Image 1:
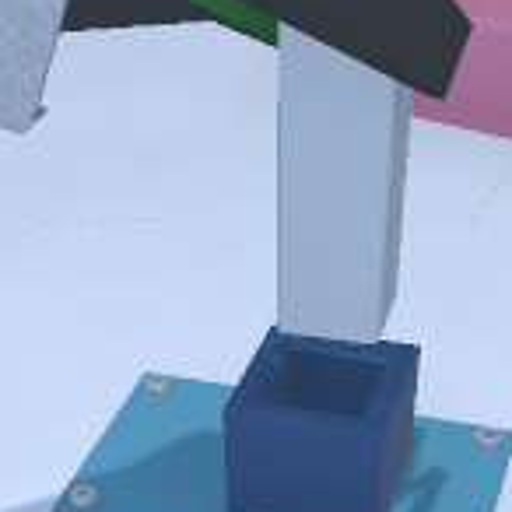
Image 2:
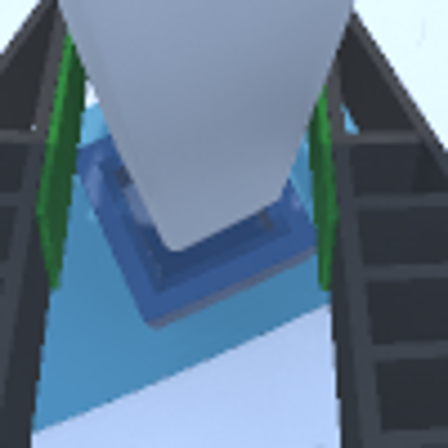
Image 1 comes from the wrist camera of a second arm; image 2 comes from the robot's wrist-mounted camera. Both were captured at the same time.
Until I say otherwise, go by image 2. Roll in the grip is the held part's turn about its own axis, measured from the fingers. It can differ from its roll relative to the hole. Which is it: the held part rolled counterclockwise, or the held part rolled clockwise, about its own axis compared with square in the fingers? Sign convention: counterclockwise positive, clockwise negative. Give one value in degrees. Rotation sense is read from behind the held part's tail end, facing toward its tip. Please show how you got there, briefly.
Across its tip, its midline runs from (141, 199) to (254, 143)
Square in the fingers, that would run from (135, 170) to (261, 171)
So it's rolled about 27° counterclockwise
=> 27
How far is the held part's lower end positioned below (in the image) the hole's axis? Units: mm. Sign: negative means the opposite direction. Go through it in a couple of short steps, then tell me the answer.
Tip at (198, 171), hole at (193, 198)
Gap along the axis ≈ 14.4 mm
Pushed straight in, it lands at (200, 186)
Its miss has a component of 11.3 px up in the image
Scale that way ≈ 5.68 px/mm
Offset = 11.3 / 5.68 = 2.0 mm
=> -2.0
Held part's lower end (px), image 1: (337, 311)
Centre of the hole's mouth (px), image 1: (324, 375)
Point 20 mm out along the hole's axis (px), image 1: (327, 287)
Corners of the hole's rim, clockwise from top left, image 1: (289, 340), (387, 355), (362, 412), (259, 395)
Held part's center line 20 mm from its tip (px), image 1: (341, 216)
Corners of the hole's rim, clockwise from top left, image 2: (111, 168), (222, 119), (276, 227), (162, 279)
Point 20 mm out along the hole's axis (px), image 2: (189, 177)
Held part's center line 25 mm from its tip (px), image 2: (196, 137)
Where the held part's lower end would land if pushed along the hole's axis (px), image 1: (335, 373)
